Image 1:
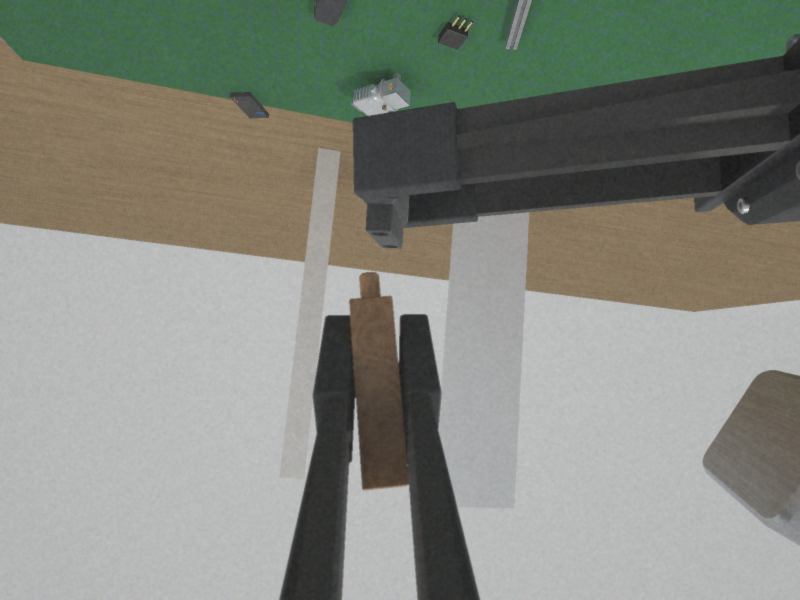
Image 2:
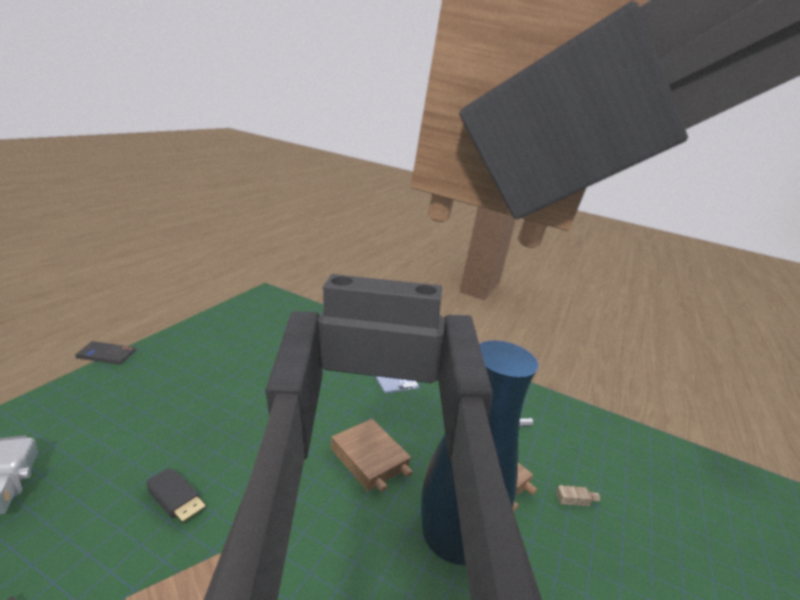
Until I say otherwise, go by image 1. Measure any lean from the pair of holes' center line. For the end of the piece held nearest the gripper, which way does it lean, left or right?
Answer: right

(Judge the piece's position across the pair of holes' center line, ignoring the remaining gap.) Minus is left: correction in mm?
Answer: 4 mm

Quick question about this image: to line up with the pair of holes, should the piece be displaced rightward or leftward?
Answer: It should be displaced rightward.

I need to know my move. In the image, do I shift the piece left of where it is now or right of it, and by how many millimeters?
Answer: Right of it, 4 mm

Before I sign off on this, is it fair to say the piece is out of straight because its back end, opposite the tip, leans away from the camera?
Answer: No

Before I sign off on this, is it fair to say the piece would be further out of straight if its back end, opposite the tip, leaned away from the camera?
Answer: No

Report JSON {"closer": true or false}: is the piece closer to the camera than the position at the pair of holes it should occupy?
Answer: {"closer": true}

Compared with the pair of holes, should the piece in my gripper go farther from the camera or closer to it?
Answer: It should go farther from the camera.

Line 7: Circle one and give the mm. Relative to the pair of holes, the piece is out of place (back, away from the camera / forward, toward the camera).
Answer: Forward, toward the camera, 23 mm
